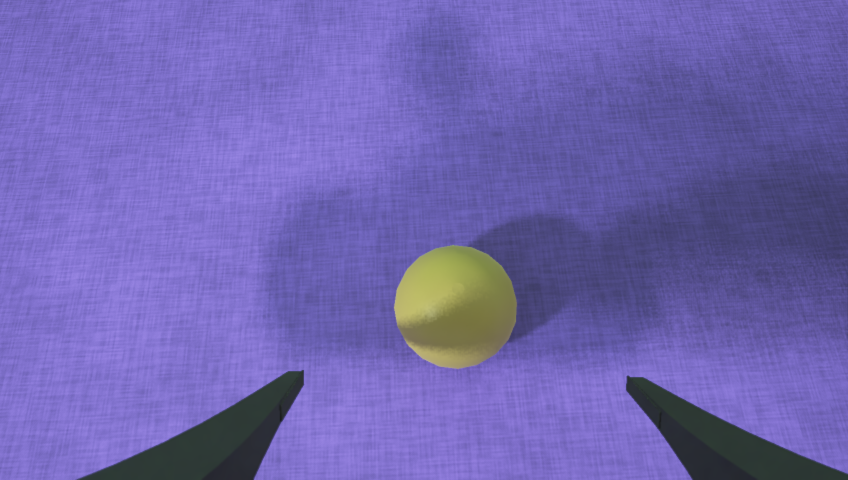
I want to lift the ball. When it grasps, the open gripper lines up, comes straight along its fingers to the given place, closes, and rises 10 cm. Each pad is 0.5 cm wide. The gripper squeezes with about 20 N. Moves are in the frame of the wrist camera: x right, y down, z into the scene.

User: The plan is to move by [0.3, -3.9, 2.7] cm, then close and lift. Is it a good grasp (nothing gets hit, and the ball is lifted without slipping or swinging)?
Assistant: No
